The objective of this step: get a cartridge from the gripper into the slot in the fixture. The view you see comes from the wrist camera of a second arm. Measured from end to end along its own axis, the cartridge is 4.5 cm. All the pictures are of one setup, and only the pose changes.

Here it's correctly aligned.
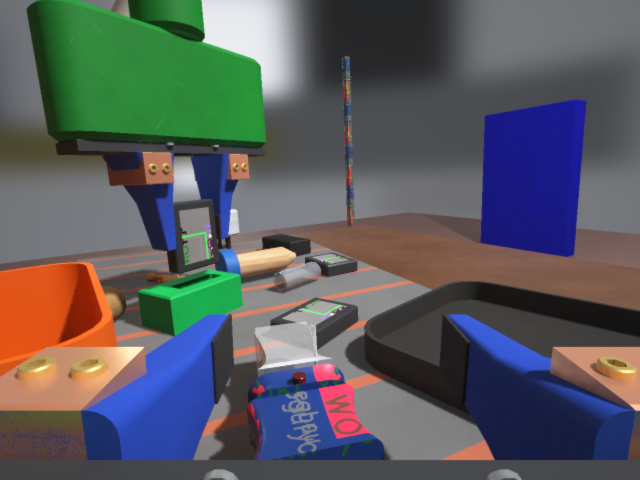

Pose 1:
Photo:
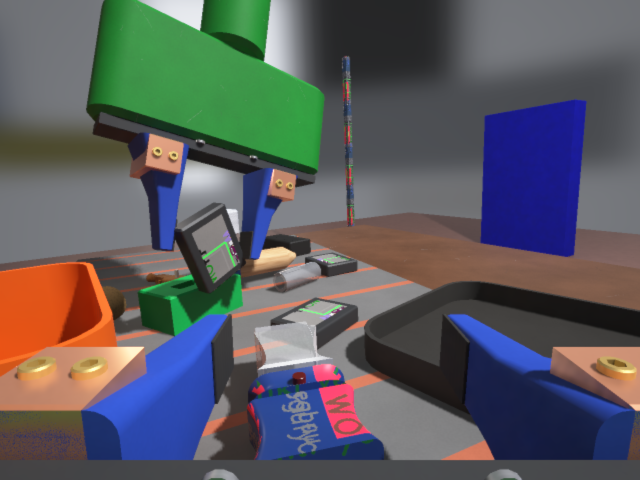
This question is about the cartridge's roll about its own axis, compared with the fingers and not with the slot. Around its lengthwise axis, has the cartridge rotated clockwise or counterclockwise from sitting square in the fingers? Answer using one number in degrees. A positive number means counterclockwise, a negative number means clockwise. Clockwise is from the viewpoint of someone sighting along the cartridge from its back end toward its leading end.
+21.7
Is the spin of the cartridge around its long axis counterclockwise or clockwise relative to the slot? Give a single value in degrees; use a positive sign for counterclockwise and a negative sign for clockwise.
-2.5
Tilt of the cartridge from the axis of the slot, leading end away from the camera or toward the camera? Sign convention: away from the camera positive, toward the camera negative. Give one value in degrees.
+15.3
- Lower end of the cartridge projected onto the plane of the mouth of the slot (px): (224, 286)
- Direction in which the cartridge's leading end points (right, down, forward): [0.21, 0.85, 0.48]
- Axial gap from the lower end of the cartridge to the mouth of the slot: 6.0 mm

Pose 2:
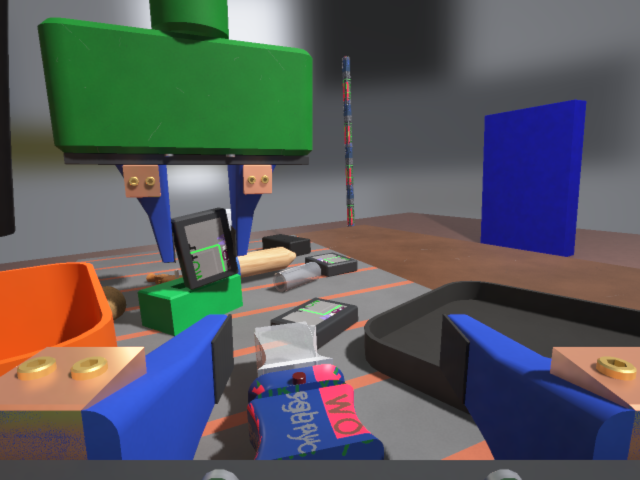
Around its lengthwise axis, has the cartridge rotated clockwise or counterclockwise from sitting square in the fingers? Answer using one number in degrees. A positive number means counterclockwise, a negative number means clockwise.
+16.6
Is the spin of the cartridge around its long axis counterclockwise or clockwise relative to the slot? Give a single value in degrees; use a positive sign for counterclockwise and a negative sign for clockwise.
-17.9
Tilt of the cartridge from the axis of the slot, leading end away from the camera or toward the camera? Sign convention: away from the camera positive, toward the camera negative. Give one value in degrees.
+3.0
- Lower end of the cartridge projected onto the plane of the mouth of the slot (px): (213, 284)
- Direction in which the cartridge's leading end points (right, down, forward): [0.14, 0.96, 0.26]
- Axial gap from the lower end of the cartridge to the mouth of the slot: 2.8 mm
